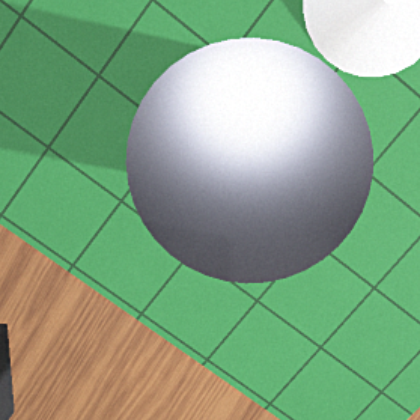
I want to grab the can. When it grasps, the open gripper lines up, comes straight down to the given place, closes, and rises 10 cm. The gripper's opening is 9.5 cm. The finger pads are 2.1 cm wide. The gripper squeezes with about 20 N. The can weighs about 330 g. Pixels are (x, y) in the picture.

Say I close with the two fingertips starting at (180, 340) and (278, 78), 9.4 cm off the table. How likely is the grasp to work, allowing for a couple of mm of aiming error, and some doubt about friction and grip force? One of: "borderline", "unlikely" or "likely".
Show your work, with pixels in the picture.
Way in: a finger hits the can at (247, 61).
Answer: unlikely
